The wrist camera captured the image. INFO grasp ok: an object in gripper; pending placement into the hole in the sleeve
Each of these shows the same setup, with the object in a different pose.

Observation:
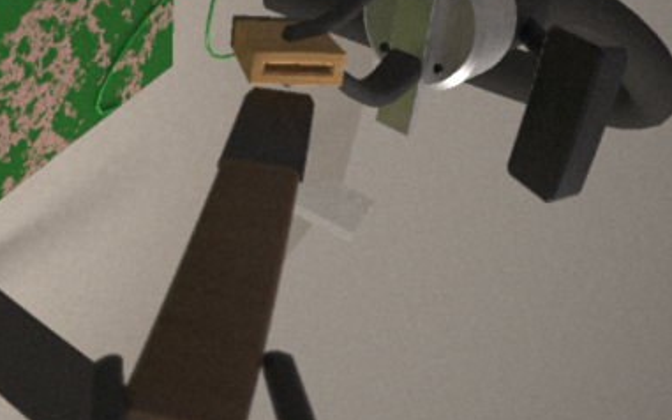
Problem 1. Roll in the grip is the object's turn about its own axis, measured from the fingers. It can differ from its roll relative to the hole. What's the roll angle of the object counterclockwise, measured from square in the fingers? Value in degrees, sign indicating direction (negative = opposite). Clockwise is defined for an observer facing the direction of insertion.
1
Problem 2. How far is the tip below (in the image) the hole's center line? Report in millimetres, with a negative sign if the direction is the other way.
5.5
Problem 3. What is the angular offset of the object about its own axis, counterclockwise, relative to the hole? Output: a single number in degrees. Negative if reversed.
1
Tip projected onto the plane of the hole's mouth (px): (278, 84)

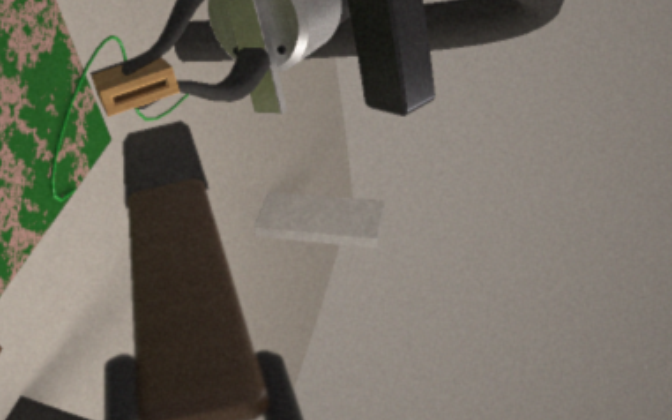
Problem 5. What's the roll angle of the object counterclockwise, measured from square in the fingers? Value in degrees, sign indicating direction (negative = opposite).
15
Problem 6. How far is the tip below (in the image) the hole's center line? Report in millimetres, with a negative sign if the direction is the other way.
-0.6
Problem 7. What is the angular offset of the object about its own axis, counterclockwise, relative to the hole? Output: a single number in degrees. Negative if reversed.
-3
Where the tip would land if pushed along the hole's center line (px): (129, 90)

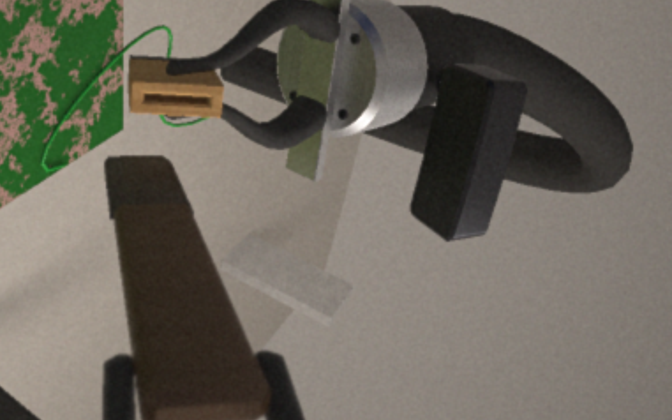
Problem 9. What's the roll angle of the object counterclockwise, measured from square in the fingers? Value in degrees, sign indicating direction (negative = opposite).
0
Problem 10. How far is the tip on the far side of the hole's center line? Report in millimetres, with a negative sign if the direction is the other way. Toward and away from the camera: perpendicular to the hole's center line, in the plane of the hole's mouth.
13.4
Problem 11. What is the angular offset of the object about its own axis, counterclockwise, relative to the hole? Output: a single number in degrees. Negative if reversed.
3
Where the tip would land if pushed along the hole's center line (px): (134, 145)

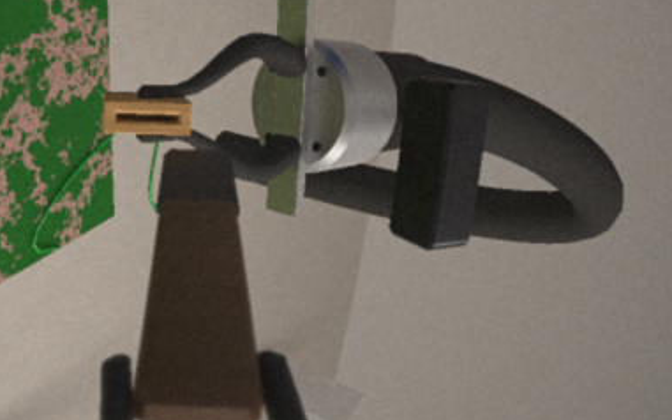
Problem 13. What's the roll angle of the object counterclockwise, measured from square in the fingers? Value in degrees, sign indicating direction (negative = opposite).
0
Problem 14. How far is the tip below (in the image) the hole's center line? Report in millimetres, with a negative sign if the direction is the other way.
8.5
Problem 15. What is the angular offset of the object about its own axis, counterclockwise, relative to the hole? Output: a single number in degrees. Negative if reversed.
1
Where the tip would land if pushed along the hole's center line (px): (190, 141)

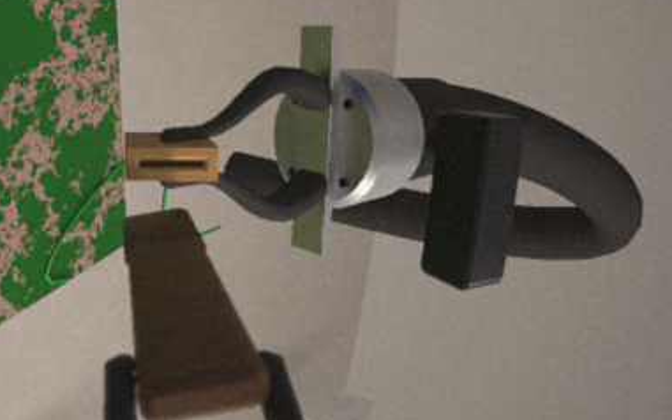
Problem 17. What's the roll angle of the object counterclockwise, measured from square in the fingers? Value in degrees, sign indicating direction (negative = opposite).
10
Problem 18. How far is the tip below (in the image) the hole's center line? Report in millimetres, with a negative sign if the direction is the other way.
16.4
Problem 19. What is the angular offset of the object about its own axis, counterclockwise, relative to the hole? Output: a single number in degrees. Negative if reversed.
10
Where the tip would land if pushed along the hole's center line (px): (153, 211)

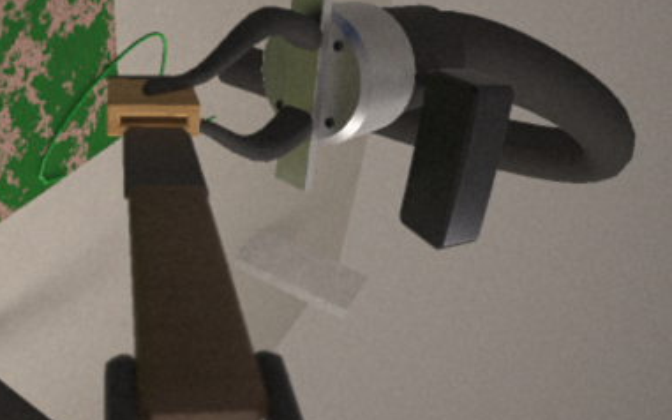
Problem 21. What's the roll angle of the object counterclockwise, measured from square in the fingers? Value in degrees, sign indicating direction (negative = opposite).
0
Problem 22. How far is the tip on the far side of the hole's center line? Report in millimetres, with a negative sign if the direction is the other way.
0.0
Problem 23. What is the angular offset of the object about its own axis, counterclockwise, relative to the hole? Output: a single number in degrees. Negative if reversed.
0
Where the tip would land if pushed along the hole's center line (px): (153, 120)

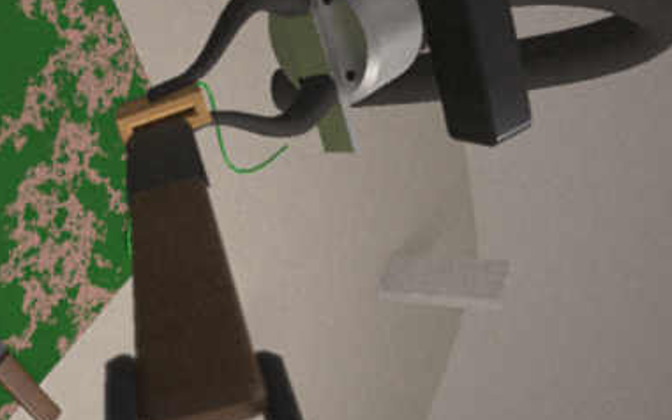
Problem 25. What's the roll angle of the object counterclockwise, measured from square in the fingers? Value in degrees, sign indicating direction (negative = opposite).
19
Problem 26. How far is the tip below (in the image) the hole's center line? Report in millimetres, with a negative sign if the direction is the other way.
0.2
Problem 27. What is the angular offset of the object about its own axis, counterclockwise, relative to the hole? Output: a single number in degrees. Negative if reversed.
-2
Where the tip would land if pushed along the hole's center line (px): (157, 121)

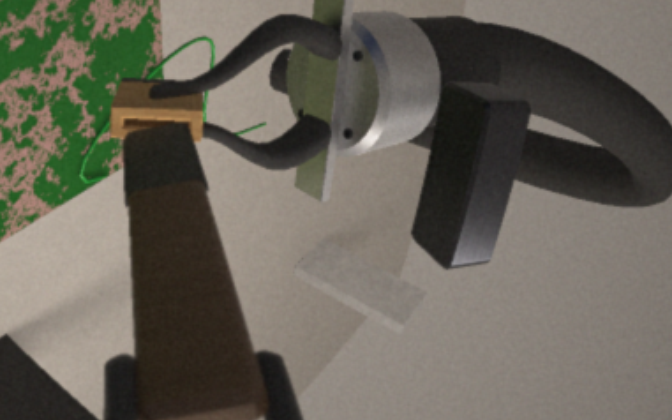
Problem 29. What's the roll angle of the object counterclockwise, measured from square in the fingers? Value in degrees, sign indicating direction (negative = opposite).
12
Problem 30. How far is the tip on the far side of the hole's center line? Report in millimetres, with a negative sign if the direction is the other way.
-2.0
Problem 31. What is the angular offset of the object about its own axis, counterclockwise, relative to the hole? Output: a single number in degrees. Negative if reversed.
12
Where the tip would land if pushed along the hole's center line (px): (156, 118)
